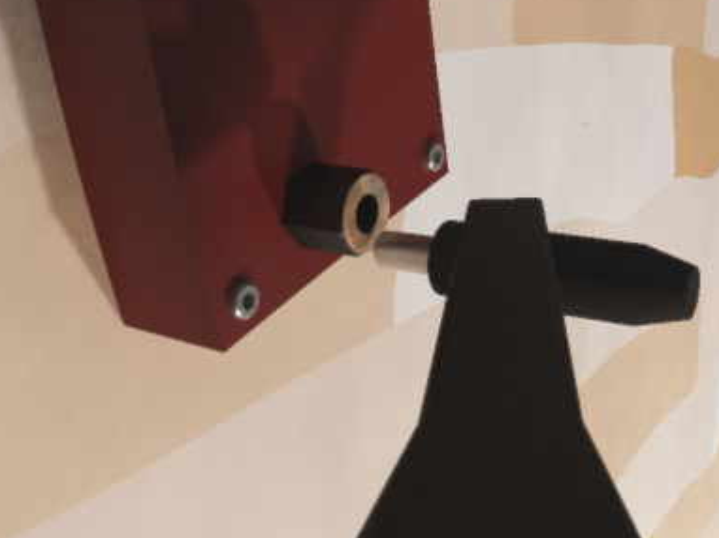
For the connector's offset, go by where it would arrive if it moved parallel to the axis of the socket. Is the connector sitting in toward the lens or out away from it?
out
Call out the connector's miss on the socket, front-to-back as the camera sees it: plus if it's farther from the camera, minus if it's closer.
+2 mm
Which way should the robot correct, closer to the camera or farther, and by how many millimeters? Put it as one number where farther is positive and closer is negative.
-2 mm
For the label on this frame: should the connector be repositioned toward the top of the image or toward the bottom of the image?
Top
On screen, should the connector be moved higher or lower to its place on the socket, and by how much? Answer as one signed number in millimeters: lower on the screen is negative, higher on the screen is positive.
+5 mm
